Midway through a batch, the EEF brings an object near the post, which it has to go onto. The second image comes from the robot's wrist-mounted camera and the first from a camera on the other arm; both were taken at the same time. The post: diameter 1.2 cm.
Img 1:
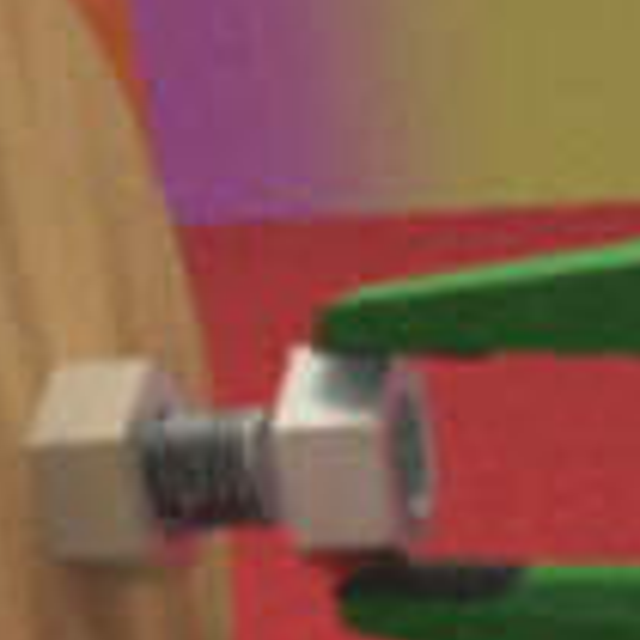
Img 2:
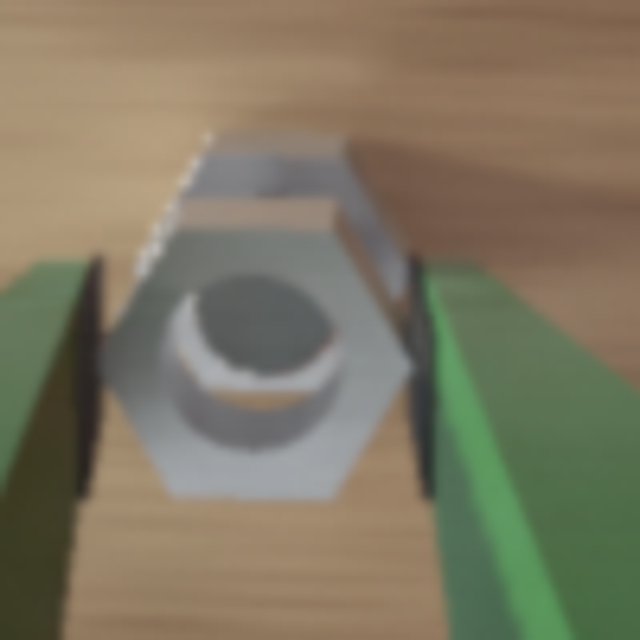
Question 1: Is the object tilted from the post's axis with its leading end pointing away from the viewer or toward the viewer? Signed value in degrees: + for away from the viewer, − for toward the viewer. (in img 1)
0

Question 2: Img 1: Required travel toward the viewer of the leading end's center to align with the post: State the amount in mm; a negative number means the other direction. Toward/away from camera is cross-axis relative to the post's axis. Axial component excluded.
-0.3
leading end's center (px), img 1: (308, 465)
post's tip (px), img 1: (271, 467)
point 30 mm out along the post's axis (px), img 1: (573, 450)
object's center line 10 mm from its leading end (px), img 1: (407, 459)
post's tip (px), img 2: (264, 307)
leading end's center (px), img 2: (260, 324)
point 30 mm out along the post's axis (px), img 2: (235, 432)
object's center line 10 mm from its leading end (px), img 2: (252, 363)
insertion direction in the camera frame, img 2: [0.06, -0.12, 0.99]
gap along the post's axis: 3.8 mm
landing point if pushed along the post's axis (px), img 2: (263, 311)
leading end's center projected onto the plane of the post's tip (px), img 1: (270, 467)
